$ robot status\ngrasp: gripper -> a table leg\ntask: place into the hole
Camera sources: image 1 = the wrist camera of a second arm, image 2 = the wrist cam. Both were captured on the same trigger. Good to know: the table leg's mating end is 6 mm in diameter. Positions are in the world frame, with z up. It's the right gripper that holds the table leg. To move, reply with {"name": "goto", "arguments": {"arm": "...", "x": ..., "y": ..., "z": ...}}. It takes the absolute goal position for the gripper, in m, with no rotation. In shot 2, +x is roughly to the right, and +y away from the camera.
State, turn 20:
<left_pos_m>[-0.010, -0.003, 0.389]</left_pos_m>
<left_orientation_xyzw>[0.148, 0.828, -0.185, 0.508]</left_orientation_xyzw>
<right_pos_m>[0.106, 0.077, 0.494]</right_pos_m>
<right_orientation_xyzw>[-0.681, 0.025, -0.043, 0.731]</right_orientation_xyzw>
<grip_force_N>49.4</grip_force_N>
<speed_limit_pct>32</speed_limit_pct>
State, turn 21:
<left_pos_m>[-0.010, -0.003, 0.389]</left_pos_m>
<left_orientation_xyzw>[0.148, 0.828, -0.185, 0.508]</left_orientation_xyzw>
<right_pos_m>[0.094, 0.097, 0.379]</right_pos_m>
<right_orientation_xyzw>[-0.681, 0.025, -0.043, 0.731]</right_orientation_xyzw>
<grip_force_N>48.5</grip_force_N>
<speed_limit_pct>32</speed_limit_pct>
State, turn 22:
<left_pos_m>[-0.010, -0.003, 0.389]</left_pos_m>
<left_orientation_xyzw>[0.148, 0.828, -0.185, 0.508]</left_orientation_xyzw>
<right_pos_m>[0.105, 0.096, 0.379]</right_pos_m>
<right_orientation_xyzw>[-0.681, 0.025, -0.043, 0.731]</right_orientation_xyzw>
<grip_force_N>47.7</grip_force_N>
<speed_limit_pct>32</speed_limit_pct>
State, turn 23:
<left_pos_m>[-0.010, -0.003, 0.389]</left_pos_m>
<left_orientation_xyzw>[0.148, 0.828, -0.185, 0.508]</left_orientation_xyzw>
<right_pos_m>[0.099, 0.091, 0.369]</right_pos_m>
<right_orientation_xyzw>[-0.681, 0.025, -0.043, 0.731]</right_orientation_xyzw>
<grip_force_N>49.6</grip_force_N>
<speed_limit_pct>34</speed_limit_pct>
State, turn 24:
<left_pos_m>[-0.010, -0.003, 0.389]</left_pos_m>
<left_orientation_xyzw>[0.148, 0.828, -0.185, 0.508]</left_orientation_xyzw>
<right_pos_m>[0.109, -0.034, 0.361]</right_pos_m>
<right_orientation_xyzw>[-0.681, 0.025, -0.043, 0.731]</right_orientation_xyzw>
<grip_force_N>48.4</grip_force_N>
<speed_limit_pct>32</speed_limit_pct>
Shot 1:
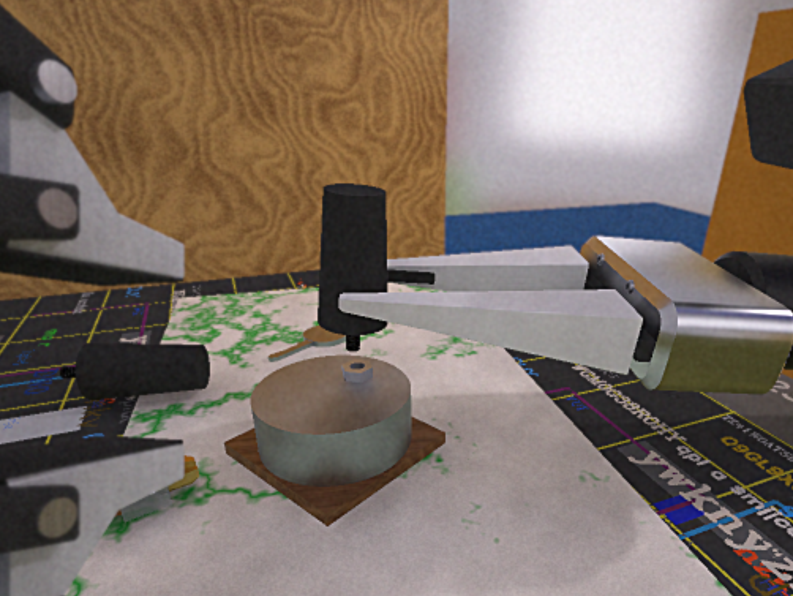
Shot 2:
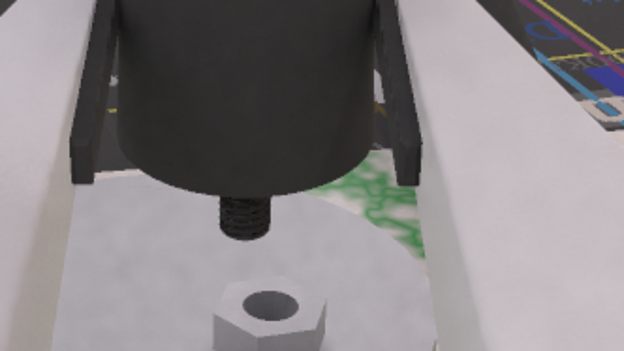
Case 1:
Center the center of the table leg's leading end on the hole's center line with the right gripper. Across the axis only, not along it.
{"name": "goto", "arguments": {"arm": "right", "x": 0.112, "y": -0.035, "z": 0.361}}
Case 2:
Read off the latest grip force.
48.4 N
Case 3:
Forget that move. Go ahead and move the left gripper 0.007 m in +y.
{"name": "goto", "arguments": {"arm": "left", "x": -0.010, "y": 0.004, "z": 0.389}}
